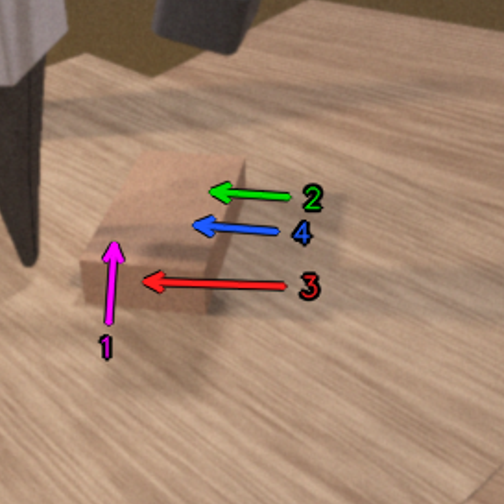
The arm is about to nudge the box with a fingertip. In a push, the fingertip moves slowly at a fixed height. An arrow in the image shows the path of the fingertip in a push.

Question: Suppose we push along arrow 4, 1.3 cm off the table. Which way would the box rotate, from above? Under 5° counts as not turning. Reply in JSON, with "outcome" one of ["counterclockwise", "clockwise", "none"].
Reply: {"outcome": "none"}
